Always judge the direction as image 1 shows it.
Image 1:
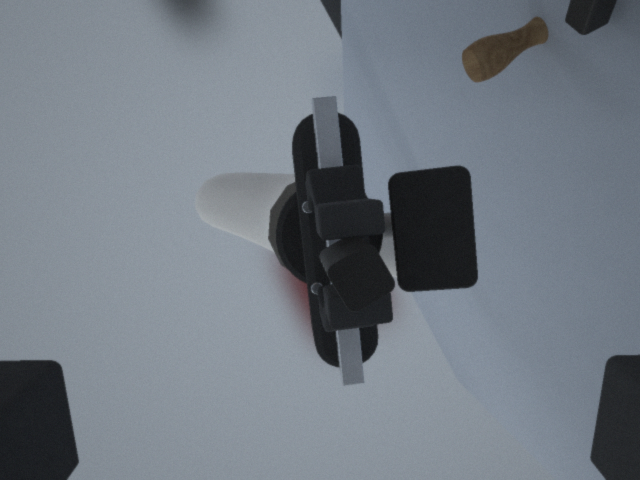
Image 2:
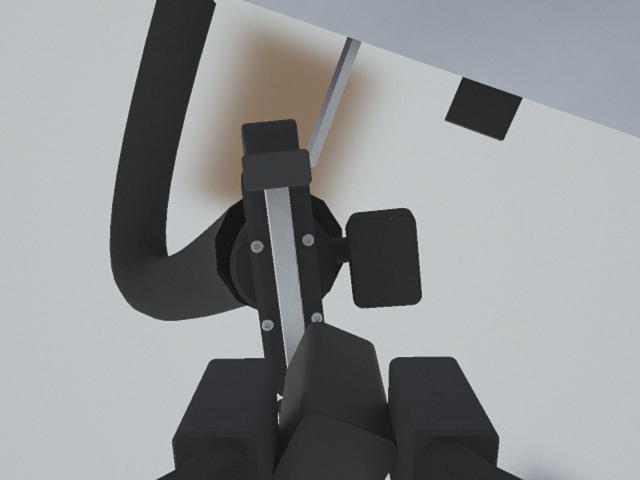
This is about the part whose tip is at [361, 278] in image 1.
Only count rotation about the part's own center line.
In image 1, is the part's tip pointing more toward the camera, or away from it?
toward

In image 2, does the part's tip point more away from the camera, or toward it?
away

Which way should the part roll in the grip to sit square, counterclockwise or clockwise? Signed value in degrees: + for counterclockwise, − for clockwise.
-25

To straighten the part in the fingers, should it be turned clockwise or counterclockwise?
clockwise
